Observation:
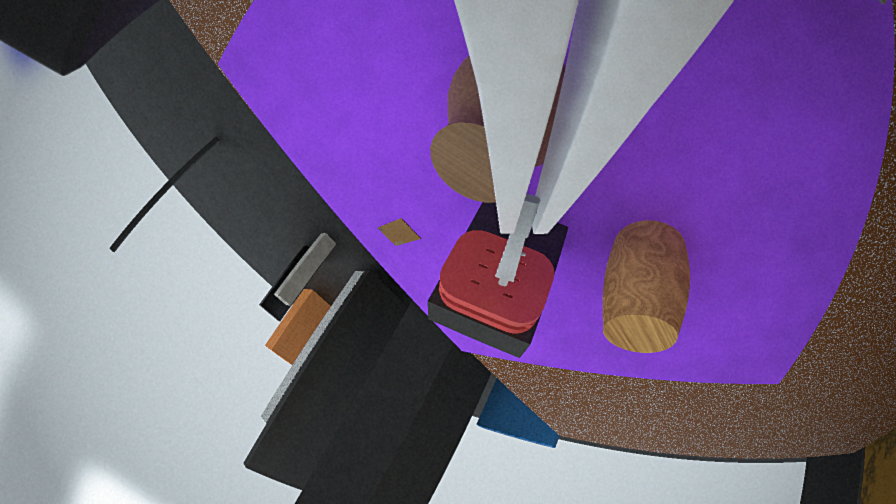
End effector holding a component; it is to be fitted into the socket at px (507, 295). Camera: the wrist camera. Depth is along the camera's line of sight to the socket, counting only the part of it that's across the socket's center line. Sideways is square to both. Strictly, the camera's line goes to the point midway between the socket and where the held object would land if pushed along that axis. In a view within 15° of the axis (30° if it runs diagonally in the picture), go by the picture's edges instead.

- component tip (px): (502, 285)
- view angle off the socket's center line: 29°
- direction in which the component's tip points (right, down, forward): [0.00, 0.54, 0.84]
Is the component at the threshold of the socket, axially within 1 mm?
no
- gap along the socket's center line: 7 mm
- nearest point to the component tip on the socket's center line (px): (510, 287)
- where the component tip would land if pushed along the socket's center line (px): (499, 292)
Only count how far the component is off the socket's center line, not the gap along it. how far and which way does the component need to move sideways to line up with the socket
4 mm right
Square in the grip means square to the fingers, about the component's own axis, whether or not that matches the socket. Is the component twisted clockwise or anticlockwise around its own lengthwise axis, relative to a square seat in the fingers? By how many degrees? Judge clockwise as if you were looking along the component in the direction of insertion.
Unclear from this view: somewhere between 42° clockwise and 10° clockwise. I'd look again from closer, or from another side.
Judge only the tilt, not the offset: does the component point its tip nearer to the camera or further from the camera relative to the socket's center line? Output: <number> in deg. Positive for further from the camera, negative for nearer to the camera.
3
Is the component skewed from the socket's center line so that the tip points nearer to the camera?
no
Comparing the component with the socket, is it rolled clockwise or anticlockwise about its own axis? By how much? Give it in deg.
Unclear from this view: probably between 4° clockwise and 28° anticlockwise. A closer look or another angle would help.
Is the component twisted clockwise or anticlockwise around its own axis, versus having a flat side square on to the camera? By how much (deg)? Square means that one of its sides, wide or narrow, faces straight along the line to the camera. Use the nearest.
Unclear from this view: probably between 18° clockwise and 14° anticlockwise. I'd look again from closer, or from another side.
